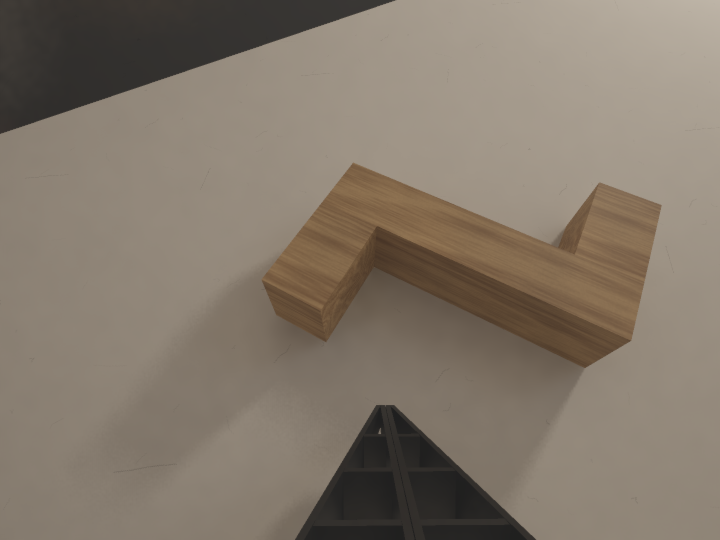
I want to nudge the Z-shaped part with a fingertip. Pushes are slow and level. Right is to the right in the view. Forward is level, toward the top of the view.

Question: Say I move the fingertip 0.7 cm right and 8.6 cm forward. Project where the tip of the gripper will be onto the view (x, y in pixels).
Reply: (395, 217)

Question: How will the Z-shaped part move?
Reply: It slides, and turns clockwise by about 15° (seen from above).

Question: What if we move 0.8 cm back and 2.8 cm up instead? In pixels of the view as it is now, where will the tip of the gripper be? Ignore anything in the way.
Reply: (392, 426)

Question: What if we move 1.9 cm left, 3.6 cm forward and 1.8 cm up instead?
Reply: (330, 296)
